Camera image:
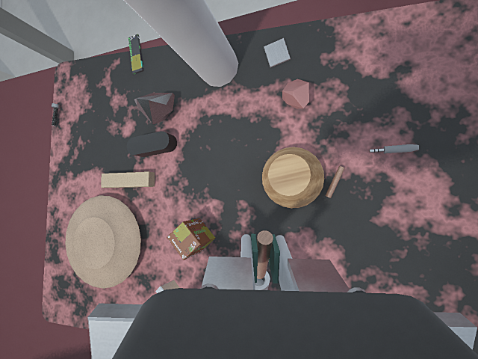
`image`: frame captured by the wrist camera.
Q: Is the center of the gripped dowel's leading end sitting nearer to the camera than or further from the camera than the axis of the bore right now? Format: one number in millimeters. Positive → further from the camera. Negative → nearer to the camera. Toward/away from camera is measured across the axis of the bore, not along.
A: -3.3
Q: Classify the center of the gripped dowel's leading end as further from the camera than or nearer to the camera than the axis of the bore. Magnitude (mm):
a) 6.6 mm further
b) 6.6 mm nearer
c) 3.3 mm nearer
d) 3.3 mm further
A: c
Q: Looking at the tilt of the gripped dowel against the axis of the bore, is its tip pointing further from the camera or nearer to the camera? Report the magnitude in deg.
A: 0 degrees
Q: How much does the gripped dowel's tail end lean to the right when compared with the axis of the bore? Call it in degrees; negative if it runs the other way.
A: 0
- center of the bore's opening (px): [258, 278]
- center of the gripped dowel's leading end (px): [259, 272]
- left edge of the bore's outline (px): [252, 276]
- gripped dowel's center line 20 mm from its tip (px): [262, 254]
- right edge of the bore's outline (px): [265, 279]
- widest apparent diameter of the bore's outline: 13 px
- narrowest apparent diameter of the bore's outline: 13 px
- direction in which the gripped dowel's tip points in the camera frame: [-0.01, 0.66, 0.75]
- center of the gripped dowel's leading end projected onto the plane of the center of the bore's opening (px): [257, 284]
